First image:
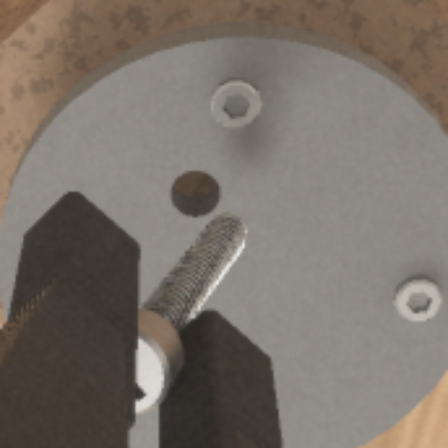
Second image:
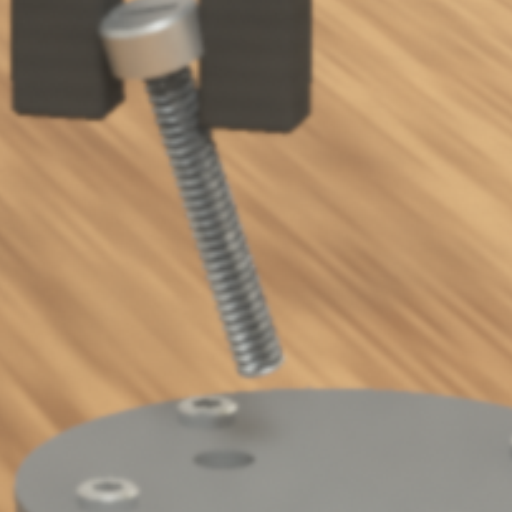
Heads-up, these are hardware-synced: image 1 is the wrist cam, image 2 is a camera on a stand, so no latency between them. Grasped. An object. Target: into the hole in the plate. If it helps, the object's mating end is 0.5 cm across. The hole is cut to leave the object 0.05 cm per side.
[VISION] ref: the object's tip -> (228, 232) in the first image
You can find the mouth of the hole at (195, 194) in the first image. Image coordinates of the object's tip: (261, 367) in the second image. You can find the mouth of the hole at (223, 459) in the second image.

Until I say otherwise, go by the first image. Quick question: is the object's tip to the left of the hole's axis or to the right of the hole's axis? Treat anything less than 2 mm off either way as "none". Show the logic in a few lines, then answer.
Tip at (228, 232), hole at (195, 194)
Gap along the axis ≈ 9.1 mm
Pushed straight in, it lands at (225, 202)
Its miss has a component of 29.1 px to the right
Scale that way ≈ 8.36 px/mm
Offset = 29.1 / 8.36 = 3.5 mm
Answer: Right
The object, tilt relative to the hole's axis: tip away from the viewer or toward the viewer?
Away
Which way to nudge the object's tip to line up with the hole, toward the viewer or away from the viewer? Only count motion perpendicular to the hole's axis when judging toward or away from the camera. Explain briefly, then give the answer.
The first image: tip at (228, 232), hole at (195, 194)
The second image: tip at (261, 367), hole at (223, 459)
Let g be the gap along the axis, d the offset away from the first image's camera, and s the offset to the right in the first image
s ≈ 3.5 mm
In the first image it looks 4.7 mm out along the axis: 0.38 g + 0.92 d - 0.02 s = 4.7
In the second image it looks 8.9 mm out along the axis: 0.95 g - 0.26 d + 0.17 s = 8.9
Solving: g = 9.1 mm, d = 1.4 mm
Answer: Toward
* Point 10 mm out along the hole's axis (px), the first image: (197, 227)
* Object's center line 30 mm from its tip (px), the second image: (170, 86)
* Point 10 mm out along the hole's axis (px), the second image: (223, 360)
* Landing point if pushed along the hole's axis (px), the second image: (261, 457)
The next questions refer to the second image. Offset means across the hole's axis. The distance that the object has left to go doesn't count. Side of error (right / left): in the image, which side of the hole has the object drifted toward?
Right
